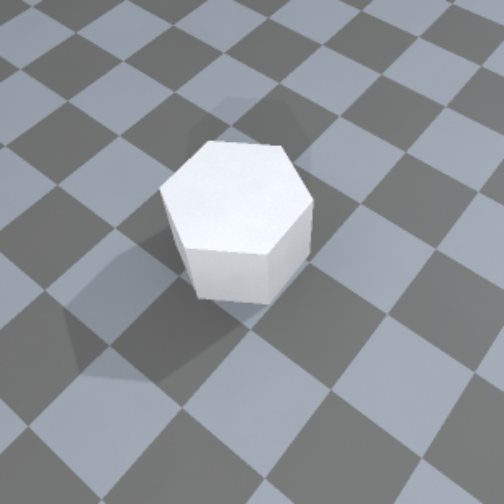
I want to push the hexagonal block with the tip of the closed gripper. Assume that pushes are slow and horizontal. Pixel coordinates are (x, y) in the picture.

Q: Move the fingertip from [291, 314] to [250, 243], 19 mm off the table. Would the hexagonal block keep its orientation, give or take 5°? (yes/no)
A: yes
